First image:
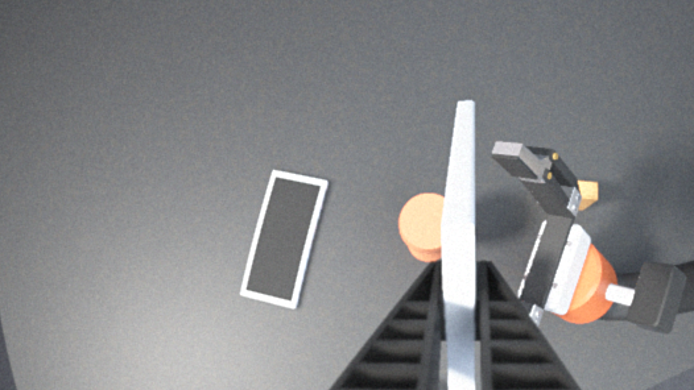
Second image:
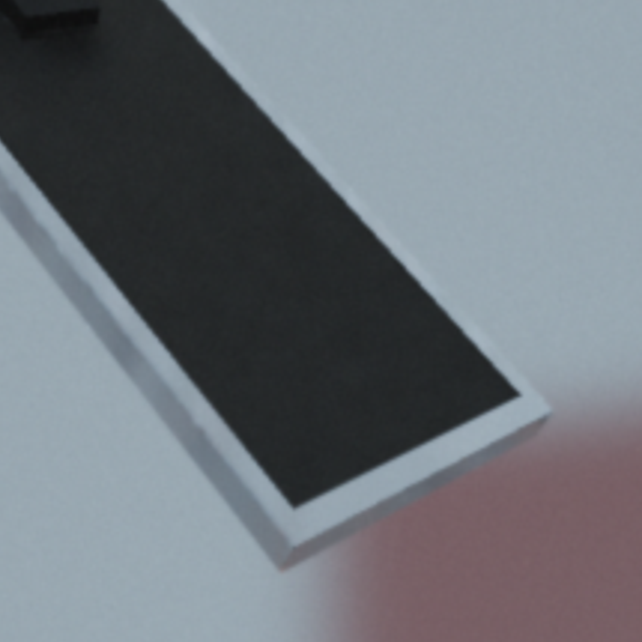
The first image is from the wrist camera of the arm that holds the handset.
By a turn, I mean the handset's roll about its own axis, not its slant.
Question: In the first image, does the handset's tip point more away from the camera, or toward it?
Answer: Away
